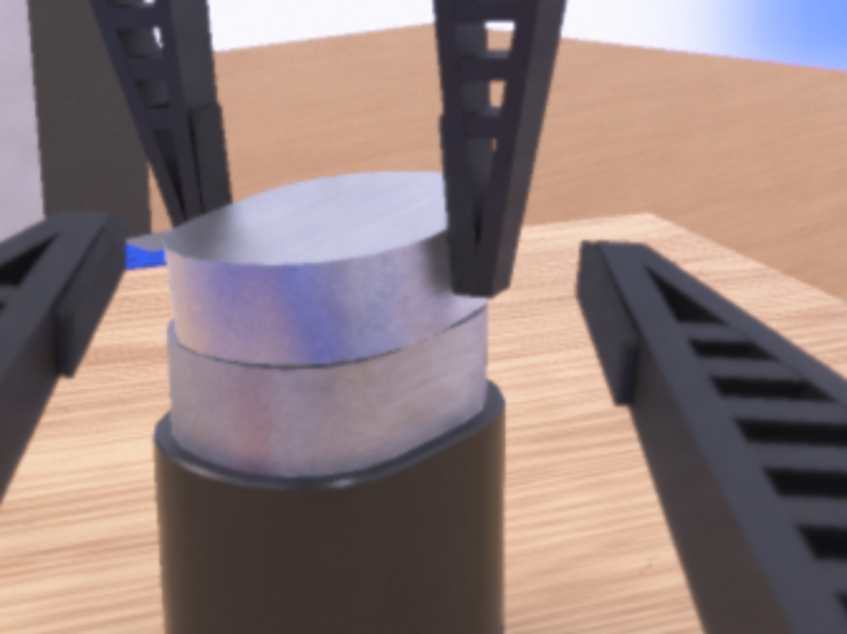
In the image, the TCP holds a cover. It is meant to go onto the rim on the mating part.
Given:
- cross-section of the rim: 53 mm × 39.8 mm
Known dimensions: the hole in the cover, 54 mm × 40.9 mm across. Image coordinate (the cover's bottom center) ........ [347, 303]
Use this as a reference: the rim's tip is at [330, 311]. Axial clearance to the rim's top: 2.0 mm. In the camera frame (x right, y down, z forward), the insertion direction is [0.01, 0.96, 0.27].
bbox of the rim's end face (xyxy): [166, 265, 485, 369]
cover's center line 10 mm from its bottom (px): [341, 241]
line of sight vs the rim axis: 71.8 deg
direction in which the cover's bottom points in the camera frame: [0.08, 0.96, 0.25]
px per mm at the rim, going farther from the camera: 2.0
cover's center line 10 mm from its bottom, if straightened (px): [346, 241]
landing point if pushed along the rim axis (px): [347, 315]

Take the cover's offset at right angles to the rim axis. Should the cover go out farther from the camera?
Yes

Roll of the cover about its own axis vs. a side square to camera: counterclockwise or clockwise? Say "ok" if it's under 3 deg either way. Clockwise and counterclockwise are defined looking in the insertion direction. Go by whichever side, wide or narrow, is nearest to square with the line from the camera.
clockwise

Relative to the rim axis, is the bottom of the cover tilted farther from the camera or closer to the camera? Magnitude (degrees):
closer, 1.1 deg

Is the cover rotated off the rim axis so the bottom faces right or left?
right

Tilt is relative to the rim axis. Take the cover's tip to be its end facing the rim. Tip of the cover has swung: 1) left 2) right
2

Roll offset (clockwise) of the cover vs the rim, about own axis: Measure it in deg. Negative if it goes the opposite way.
-8.6

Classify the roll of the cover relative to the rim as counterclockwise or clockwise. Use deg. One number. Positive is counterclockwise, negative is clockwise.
8.6
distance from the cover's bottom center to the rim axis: 3.3 mm
